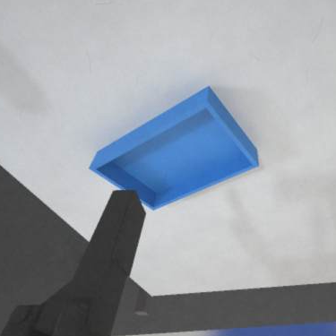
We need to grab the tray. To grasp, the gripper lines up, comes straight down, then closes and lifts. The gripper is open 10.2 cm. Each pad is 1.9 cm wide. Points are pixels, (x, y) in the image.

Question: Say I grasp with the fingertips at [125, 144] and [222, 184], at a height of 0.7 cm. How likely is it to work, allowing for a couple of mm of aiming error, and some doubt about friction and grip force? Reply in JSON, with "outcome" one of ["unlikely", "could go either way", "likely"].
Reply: {"outcome": "unlikely"}
